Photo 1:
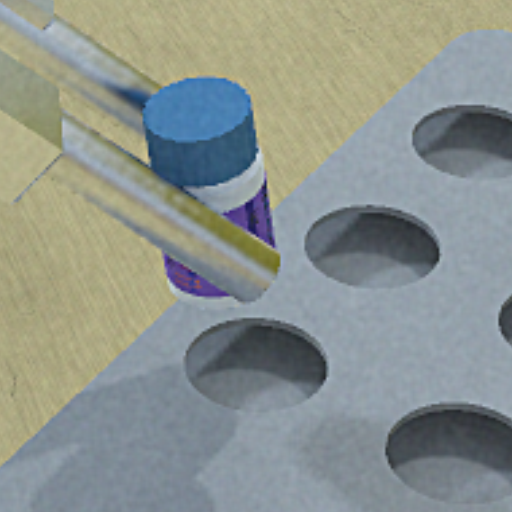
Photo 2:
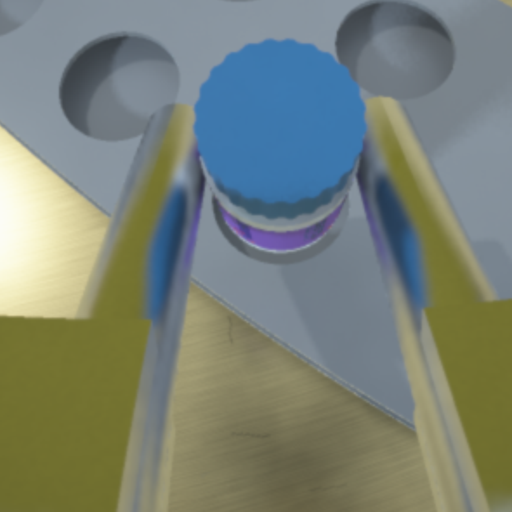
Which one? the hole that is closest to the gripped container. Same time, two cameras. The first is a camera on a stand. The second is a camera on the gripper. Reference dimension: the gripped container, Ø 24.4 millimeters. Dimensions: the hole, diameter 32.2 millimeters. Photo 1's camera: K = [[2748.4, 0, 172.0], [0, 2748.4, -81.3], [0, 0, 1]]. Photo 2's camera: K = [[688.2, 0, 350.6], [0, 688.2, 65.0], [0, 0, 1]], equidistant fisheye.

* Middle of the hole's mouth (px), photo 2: (281, 197)
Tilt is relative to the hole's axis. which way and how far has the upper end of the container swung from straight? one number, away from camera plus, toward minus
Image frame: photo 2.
-8.2°
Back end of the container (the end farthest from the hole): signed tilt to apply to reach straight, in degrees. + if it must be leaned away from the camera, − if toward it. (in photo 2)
8.2°
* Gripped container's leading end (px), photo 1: (223, 279)
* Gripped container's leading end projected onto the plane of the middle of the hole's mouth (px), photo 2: (281, 229)
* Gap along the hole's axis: 24.1 mm
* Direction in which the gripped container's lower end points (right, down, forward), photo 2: [-0.10, 0.39, 0.92]
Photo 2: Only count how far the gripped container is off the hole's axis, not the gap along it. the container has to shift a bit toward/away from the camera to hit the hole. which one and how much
away, 7.7 mm
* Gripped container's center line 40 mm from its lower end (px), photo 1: (200, 132)
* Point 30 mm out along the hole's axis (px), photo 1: (259, 256)
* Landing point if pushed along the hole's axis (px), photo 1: (221, 364)
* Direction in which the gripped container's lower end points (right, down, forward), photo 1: [0.13, 0.84, 0.52]
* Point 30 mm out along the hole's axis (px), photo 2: (279, 144)
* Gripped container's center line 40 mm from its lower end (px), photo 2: (280, 131)
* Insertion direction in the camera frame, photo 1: [-0.01, 0.86, 0.51]
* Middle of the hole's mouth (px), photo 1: (256, 363)
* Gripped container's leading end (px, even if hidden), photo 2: (280, 192)
